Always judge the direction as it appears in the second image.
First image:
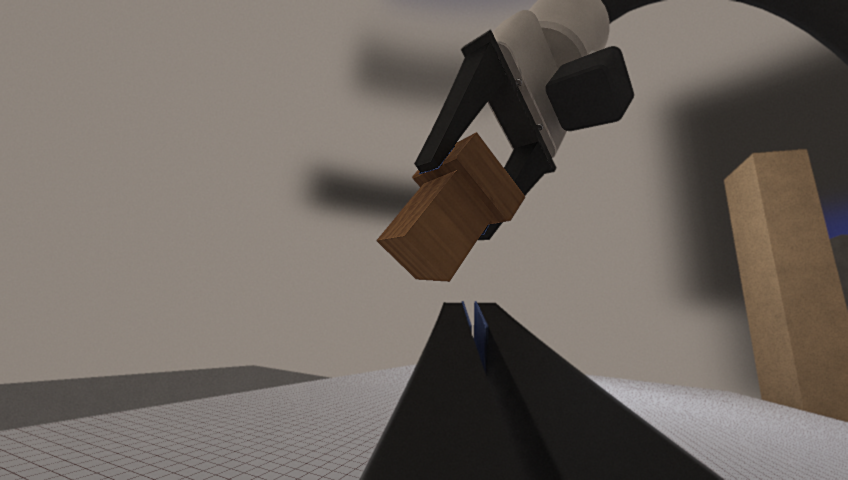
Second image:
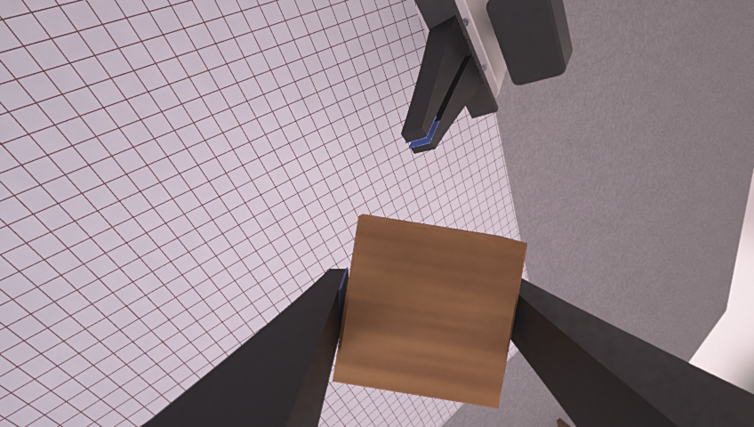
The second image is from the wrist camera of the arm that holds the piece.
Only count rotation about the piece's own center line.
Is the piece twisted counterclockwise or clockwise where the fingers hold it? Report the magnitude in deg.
Clockwise, 9°

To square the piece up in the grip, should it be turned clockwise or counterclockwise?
Counterclockwise
